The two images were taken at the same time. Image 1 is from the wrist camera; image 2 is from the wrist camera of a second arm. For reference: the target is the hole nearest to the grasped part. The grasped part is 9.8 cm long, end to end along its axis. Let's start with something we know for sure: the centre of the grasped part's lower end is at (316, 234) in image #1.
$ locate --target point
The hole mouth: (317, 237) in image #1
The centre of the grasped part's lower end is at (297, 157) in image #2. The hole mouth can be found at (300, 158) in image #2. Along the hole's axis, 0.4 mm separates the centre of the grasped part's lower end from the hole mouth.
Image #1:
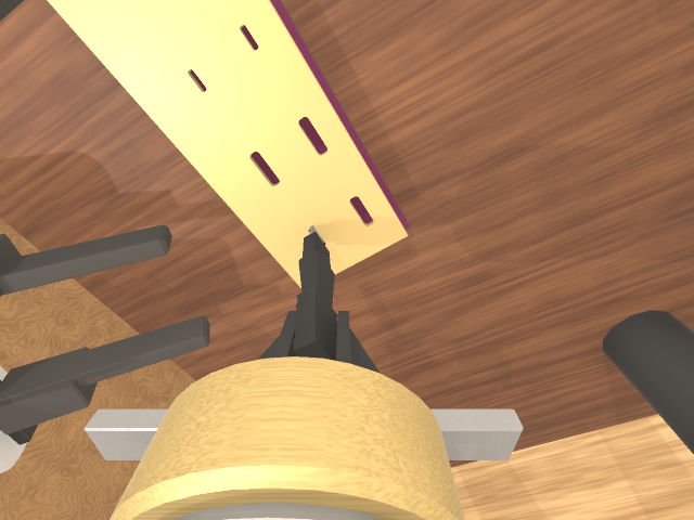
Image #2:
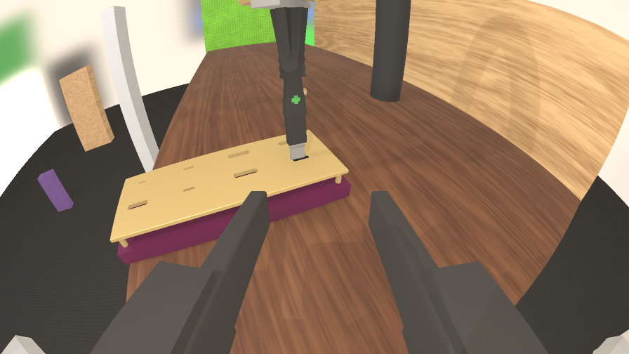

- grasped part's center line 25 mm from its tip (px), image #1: (316, 254)
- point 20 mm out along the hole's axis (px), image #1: (315, 254)
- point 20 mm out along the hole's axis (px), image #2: (300, 137)
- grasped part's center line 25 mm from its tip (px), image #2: (295, 130)
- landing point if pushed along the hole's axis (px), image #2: (297, 158)
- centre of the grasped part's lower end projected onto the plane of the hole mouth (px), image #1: (316, 233)
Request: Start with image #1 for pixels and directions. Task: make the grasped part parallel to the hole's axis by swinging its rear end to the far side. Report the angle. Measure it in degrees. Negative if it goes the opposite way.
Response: 3.0
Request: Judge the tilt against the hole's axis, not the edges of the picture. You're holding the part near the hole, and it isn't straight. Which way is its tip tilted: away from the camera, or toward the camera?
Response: away
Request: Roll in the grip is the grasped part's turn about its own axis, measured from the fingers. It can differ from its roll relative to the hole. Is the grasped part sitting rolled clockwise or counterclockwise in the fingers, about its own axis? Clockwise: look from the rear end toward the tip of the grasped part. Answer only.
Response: counterclockwise
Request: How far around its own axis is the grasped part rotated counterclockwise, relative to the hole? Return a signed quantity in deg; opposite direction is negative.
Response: -3.2
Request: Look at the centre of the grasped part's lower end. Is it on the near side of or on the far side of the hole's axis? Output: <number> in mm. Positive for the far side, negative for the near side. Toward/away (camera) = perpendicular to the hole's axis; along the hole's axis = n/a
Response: -2
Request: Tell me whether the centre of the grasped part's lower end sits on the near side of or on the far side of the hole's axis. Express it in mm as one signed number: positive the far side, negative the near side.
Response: -2
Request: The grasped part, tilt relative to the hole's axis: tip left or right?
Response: left
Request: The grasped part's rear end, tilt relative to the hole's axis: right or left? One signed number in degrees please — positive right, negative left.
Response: 3.4
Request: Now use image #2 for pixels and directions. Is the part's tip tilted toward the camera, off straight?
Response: Yes.
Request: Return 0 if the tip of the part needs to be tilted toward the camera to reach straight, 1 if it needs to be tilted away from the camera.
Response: 1
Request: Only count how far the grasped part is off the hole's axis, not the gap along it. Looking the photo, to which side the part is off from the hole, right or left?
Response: Left
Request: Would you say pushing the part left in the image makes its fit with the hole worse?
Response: Yes
